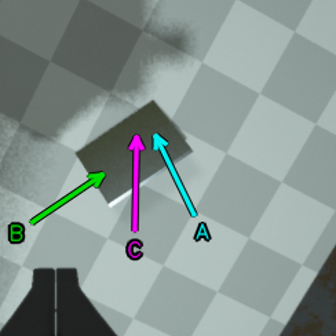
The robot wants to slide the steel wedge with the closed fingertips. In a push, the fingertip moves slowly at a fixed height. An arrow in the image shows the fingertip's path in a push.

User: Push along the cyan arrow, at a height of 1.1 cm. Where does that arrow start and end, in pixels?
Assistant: From [194, 214] to [155, 136]

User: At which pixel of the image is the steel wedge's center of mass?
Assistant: [135, 157]

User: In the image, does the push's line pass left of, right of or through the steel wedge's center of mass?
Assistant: Right of it

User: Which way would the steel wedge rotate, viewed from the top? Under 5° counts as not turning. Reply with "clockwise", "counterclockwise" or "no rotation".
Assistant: counterclockwise
